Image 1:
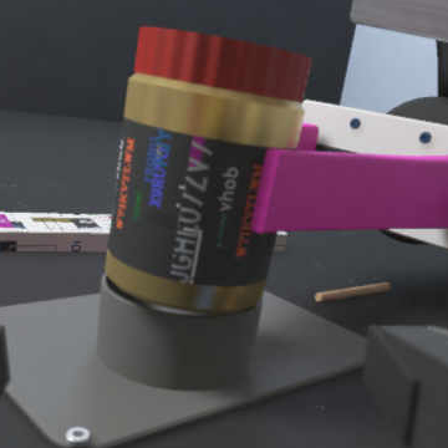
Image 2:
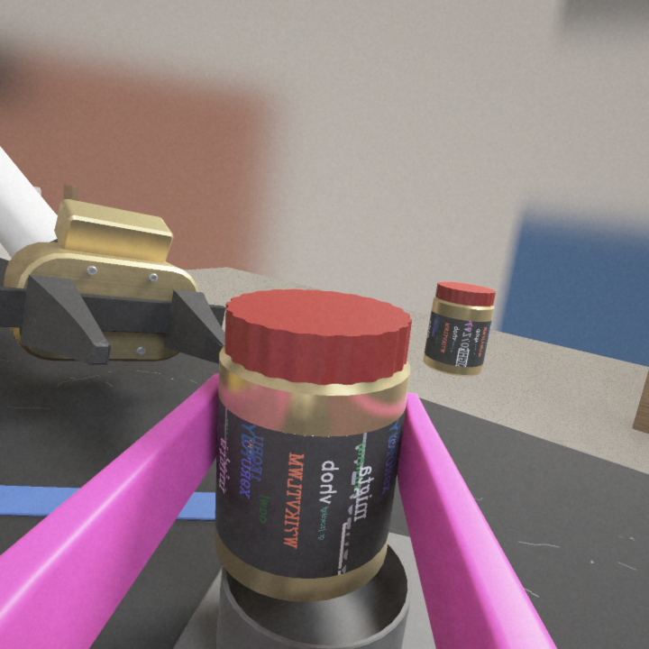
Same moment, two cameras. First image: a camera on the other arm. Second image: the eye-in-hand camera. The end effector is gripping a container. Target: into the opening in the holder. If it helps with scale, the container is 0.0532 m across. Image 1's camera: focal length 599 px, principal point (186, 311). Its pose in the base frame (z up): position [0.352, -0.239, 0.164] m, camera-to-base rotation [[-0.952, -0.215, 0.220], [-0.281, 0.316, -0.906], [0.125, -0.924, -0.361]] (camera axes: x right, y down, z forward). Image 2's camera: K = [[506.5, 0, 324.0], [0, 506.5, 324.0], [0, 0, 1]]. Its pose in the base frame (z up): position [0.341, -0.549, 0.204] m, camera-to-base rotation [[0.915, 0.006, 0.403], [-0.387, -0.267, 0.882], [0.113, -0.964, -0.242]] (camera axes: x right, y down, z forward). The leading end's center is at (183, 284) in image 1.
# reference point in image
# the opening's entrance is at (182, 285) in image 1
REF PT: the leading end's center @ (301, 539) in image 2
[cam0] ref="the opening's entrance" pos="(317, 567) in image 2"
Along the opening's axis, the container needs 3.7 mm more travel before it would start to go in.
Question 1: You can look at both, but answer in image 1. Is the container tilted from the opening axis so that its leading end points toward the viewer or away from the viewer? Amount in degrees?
0 deg
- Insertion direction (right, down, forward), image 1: [-0.13, 0.92, 0.36]
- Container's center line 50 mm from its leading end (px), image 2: (312, 392)
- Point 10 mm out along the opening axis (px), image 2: (321, 539)
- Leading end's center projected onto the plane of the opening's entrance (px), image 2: (299, 549)
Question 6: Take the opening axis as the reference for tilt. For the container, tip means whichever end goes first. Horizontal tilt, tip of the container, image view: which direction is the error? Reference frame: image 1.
Left
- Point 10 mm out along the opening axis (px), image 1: (186, 258)
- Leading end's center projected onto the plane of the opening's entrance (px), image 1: (182, 294)
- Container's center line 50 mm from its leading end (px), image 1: (210, 131)
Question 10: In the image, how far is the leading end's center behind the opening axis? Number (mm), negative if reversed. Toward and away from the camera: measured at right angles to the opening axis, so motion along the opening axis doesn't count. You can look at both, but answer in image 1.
-9.2
